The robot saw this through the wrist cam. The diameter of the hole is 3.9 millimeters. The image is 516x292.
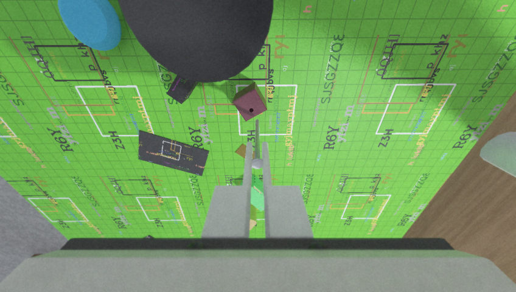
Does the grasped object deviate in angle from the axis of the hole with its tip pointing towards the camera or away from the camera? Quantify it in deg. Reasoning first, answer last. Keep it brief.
Tip at (257, 119)
50 mm back along its center line: (257, 146)
If it were straight, that would be at (257, 147)
The difference has a component of 0.8 px towards the camera
At about 1.2 px/mm, that's 0.8 / 1.2 = 0.7 mm
Its rear end leans asin(0.7 / 50) = 1° that way, so its tip points away from the camera
=> away, 1 degree
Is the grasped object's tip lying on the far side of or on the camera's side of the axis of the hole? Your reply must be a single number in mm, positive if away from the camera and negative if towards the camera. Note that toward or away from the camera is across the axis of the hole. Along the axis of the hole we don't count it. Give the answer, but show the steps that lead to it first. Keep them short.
Tip at (257, 119), hole at (251, 110)
Gap along the axis ≈ 5.2 mm
Pushed straight in, it lands at (257, 117)
Its miss has a component of 6.6 px away from the camera
Scale that way ≈ 0.98 px/mm
Offset = 6.6 / 0.98 = 6.7 mm
=> +6.7
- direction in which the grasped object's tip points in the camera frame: [0.00, -0.53, 0.85]
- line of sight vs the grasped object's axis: 23 degrees
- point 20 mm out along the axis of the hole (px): (250, 118)
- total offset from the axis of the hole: 8.9 mm
